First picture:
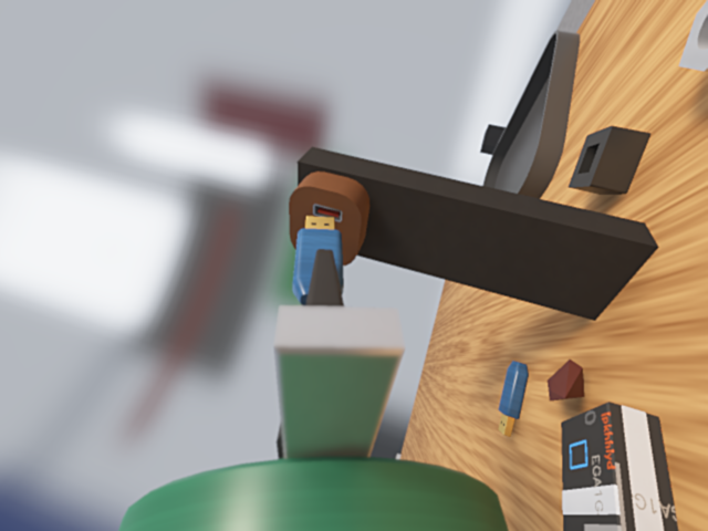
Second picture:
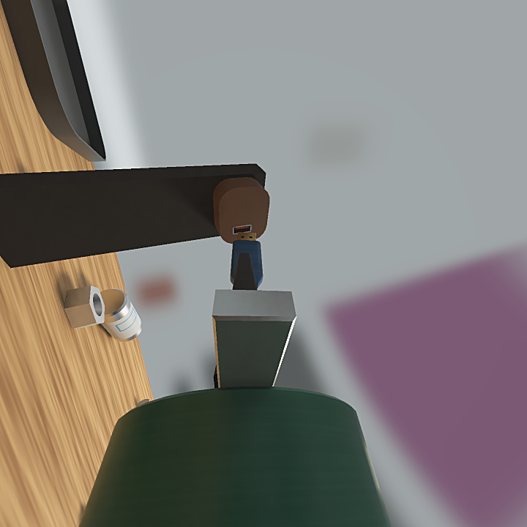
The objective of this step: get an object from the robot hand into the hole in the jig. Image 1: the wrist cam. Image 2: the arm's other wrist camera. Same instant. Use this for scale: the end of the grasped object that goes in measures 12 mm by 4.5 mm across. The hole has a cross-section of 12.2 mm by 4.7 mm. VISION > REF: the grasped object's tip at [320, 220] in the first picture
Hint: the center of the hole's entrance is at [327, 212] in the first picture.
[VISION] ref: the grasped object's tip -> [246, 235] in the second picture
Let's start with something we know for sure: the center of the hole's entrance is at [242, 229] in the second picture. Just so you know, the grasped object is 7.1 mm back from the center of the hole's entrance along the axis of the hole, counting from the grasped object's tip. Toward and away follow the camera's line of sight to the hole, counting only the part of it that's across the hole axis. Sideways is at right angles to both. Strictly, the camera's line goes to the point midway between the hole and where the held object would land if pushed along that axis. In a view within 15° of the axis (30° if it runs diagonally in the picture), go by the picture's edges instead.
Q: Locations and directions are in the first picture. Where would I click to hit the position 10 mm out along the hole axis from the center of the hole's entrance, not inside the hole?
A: [319, 224]

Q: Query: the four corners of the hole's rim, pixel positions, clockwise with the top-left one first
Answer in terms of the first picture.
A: [314, 205], [340, 211], [340, 220], [314, 214]

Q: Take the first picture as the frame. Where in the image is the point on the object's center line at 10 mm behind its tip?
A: [319, 234]

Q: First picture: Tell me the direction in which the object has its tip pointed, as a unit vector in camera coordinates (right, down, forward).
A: [-0.05, -0.67, 0.74]

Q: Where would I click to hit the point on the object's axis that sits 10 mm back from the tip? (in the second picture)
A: [246, 243]

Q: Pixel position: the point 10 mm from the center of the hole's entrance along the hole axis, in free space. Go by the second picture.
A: [247, 237]

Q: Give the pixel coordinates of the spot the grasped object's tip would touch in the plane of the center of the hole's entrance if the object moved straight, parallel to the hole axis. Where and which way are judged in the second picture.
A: [243, 229]

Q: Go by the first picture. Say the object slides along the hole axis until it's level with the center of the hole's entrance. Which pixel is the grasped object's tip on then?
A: [325, 212]

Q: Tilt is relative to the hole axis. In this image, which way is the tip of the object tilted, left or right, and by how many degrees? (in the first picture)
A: Left, 18 degrees

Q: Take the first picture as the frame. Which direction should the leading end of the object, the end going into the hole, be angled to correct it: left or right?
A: right
